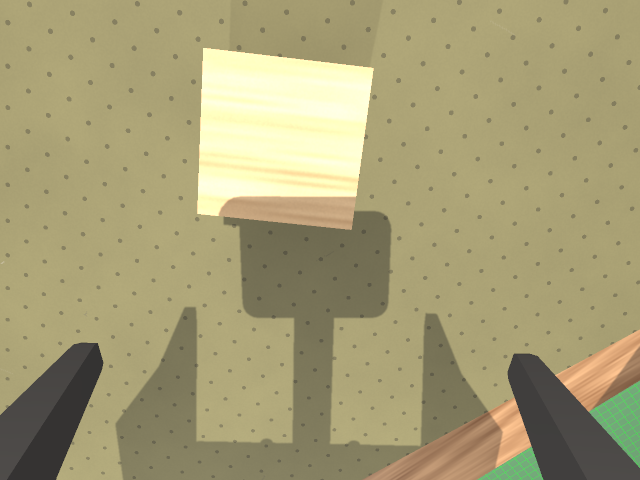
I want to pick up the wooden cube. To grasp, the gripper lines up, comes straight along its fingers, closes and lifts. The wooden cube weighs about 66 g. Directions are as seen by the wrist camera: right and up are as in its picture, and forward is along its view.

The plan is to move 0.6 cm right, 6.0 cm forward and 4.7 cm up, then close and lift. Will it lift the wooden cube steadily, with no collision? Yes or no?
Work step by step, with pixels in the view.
Open fingertips: [198, 176] and [460, 184]
Their height above the table: 2.6 cm
Way in: clear.
The fingers overlap it by 2.3 cm from their tips.
Width at the pads: 4.8 cm
Once gripped, the pads press on it head-on.
Weight: about 66 g
Center of mass: [286, 136]
The pads can hold that.
Answer: Yes

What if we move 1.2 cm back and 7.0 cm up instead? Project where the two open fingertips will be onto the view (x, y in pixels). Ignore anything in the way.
[73, 8] and [533, 26]

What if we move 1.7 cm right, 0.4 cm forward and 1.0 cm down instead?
[184, 390] and [576, 399]

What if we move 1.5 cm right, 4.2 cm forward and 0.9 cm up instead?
[210, 291] and [504, 299]

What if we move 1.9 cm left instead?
[13, 353] and [424, 363]

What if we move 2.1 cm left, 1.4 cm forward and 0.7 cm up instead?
[43, 310] and [406, 320]

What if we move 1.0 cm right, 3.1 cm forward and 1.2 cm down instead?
[186, 369] and [504, 377]

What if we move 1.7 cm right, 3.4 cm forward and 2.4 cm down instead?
[212, 408] and [524, 415]

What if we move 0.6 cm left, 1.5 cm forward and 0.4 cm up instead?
[103, 322] and [462, 331]
